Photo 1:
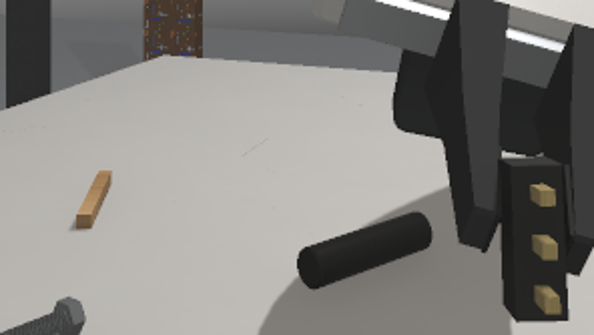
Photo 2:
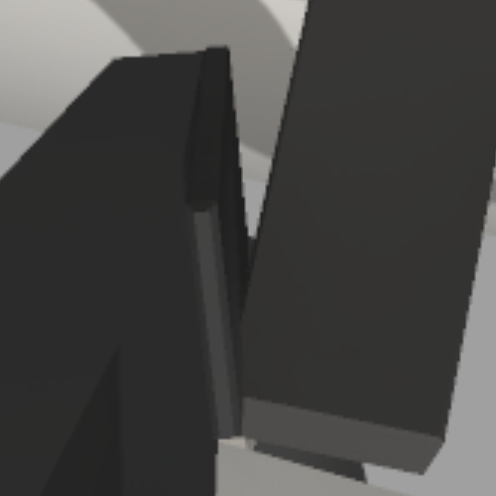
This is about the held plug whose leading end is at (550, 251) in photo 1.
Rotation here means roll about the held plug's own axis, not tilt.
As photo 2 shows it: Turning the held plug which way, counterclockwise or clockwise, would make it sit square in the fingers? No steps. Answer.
counterclockwise

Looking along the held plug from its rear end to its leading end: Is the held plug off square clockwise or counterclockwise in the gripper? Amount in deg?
16° clockwise

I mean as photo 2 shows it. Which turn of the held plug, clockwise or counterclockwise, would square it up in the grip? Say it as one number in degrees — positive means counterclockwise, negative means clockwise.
16
